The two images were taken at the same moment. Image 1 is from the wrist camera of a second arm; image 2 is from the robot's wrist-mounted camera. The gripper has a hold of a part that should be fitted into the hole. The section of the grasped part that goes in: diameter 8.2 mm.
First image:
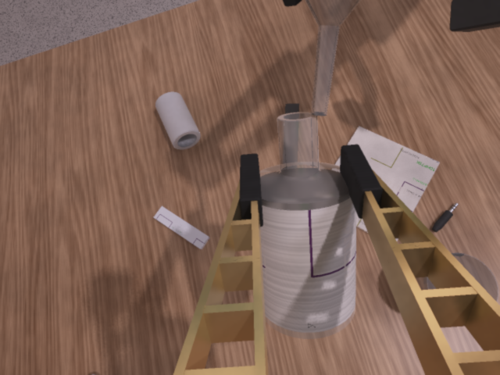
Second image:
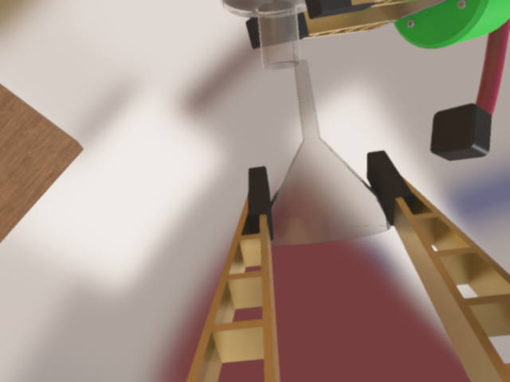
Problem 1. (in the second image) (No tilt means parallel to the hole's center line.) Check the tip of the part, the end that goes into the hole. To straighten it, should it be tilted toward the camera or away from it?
Toward the camera

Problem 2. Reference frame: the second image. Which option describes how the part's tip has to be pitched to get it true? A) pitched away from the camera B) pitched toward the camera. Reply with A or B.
B

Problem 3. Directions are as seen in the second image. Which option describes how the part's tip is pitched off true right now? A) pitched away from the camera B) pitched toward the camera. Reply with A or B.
A

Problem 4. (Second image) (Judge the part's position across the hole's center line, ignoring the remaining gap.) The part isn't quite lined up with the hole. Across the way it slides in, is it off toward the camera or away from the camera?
toward

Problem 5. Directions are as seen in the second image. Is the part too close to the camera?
Yes.

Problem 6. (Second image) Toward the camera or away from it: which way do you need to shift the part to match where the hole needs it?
Away

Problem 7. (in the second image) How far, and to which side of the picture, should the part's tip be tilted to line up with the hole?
4° to the right

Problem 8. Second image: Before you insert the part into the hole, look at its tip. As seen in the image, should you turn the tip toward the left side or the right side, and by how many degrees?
The right side, 4 degrees

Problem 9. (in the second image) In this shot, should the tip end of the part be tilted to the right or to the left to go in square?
It should be tilted to the right.

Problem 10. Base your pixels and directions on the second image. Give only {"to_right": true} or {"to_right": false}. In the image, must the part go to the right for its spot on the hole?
{"to_right": false}
